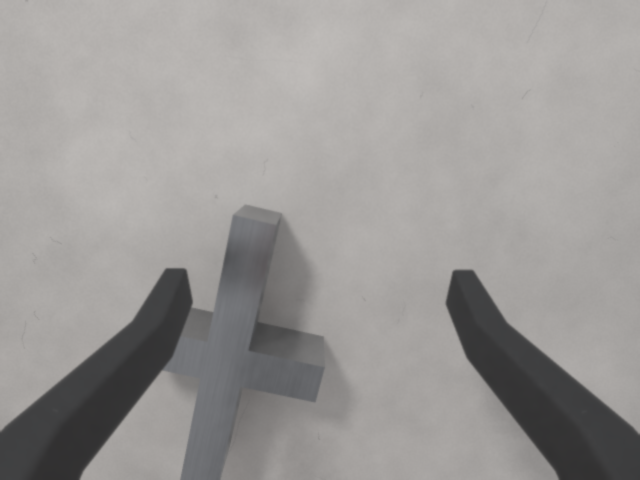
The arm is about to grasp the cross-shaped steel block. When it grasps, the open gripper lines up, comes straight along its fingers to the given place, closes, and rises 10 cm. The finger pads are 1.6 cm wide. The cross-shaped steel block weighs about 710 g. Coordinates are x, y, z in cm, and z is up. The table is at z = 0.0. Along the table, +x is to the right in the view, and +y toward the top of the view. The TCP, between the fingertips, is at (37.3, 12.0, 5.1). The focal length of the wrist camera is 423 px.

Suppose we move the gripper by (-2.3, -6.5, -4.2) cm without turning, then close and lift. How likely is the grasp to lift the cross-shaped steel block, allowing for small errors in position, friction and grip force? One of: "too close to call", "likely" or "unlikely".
likely

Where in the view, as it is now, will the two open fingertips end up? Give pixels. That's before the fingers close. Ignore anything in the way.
(175, 390) and (361, 390)

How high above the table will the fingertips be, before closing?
0.9 cm

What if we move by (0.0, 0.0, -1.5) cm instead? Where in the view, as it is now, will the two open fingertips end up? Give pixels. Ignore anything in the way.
(201, 273) and (436, 275)

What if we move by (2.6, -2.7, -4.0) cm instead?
(280, 314) and (475, 315)

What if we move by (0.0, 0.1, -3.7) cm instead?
(215, 256) and (421, 257)

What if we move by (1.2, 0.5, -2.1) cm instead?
(236, 256) and (463, 258)
